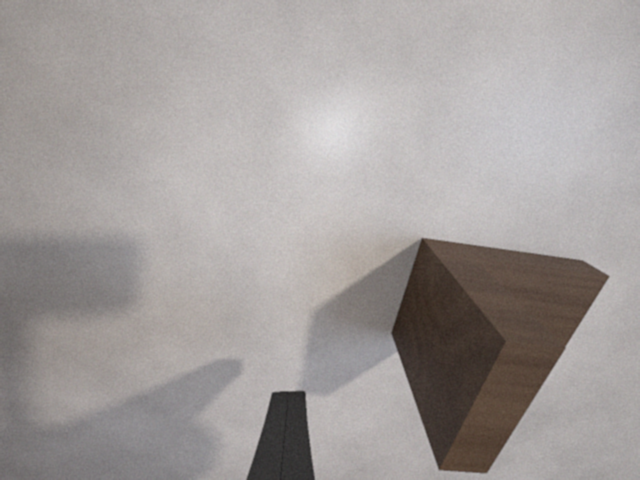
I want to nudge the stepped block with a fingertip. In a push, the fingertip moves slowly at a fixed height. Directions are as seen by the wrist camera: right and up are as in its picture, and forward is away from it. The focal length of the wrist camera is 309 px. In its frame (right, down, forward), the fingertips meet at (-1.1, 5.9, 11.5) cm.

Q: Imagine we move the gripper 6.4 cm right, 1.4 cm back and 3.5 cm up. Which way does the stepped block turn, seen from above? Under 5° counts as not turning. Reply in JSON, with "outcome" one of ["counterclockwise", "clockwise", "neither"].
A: {"outcome": "clockwise"}

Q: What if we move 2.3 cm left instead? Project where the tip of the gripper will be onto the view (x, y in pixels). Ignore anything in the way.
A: (228, 397)
